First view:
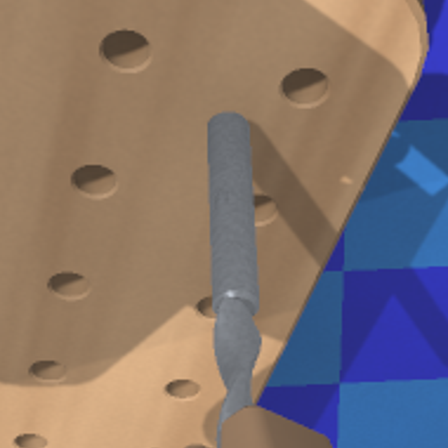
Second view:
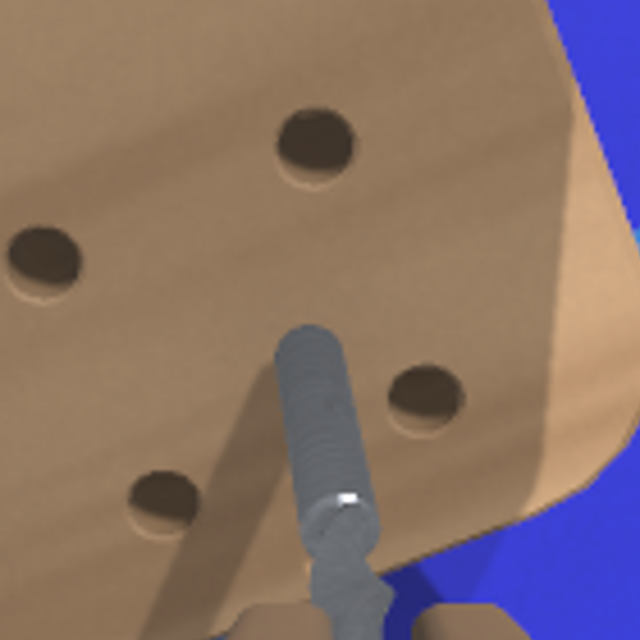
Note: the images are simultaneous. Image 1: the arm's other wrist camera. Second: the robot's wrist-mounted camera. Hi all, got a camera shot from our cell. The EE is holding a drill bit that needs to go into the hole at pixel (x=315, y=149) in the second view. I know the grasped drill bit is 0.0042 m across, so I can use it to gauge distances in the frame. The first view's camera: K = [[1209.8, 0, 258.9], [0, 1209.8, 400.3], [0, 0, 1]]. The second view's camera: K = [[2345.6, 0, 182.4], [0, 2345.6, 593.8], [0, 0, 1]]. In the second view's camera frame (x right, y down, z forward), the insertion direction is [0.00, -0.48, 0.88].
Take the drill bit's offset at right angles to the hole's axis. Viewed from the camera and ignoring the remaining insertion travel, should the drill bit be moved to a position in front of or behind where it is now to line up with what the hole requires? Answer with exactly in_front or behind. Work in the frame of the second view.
in_front
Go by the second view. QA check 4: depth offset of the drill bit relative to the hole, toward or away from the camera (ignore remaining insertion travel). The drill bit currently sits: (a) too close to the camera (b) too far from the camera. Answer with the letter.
b
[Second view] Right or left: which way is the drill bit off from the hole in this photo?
It's off to the left.
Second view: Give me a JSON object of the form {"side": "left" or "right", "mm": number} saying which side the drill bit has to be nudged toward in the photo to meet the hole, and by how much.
{"side": "right", "mm": 2.0}
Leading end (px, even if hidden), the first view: (228, 125)
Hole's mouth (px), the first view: (126, 52)
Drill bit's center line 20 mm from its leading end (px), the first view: (234, 276)
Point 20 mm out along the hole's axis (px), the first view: (118, 207)
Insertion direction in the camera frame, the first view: [-0.03, -0.83, 0.56]
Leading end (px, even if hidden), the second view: (308, 354)
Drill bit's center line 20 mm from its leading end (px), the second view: (335, 501)
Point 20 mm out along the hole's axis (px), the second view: (334, 272)
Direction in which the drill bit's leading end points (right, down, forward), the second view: [-0.02, -0.48, 0.88]
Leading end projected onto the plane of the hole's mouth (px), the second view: (307, 344)
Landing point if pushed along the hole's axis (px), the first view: (227, 114)
